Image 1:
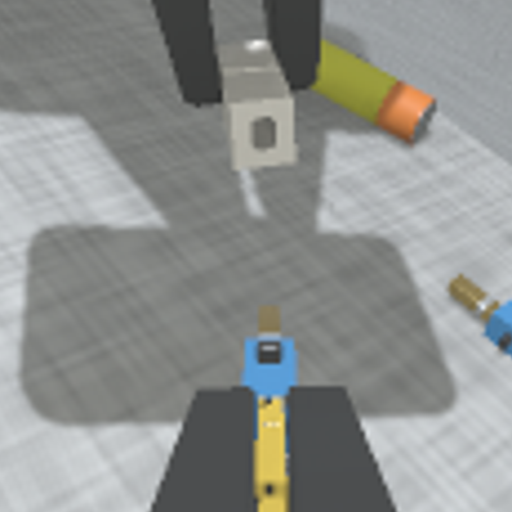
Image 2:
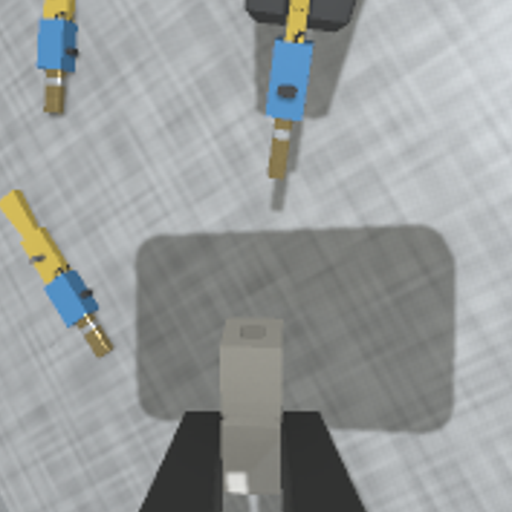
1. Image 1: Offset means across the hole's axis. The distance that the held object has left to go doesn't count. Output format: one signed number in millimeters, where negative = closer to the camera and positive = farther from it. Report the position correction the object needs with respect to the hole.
-17.5
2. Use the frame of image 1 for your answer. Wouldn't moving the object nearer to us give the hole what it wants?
Yes
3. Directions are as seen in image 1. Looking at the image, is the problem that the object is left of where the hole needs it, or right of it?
It's left of it.
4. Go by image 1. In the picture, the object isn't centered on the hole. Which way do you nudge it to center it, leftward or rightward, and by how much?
Rightward, 6.6 mm
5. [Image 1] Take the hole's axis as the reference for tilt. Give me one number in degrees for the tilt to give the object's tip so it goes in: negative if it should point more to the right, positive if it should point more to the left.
+6°
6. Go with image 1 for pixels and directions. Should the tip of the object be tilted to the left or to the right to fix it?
The tip should be tilted to the left.
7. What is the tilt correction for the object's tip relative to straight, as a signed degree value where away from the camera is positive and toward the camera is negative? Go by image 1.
-8°
